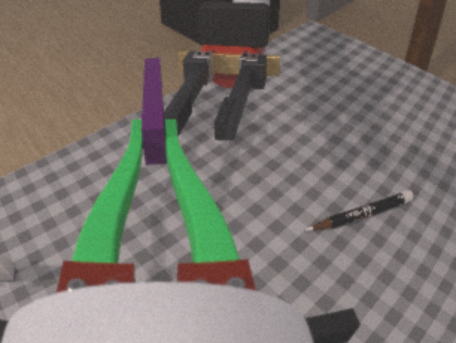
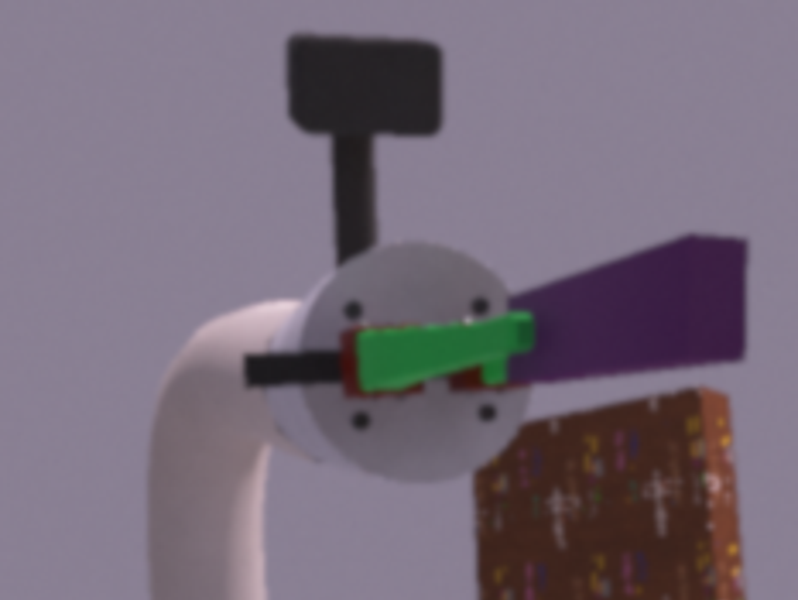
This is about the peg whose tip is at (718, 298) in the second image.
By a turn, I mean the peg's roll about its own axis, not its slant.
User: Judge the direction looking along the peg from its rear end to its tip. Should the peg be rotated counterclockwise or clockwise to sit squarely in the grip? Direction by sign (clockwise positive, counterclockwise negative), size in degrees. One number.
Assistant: 5
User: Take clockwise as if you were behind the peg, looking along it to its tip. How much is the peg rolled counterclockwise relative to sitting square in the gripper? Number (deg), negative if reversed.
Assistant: 5
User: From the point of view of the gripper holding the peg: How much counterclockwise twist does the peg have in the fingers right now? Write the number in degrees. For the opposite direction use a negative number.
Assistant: 5
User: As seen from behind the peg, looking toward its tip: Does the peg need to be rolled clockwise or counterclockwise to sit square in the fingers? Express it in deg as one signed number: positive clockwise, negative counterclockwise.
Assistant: 5
